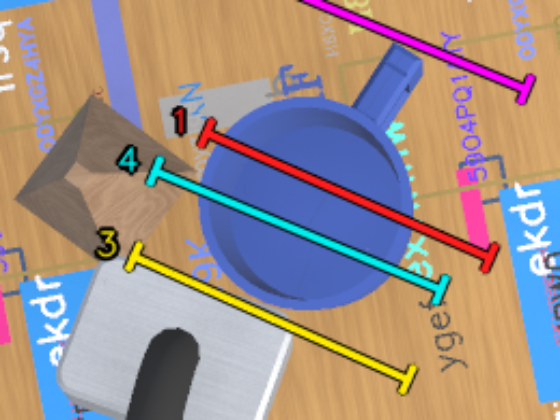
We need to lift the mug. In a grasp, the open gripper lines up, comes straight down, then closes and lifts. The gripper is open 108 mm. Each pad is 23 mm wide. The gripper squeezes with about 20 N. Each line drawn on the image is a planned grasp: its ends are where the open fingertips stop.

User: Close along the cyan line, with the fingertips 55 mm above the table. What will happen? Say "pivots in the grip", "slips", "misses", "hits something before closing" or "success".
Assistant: success
